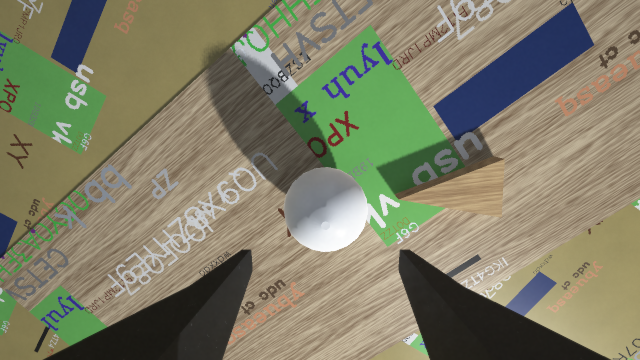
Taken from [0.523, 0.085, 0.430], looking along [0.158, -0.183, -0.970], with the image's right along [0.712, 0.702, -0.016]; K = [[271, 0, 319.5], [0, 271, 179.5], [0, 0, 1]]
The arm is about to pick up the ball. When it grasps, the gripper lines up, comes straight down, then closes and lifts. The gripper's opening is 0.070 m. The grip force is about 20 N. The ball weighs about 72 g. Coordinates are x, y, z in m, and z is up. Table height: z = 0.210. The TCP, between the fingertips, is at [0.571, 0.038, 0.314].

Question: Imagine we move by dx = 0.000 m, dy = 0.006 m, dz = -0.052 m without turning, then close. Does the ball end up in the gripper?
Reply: No
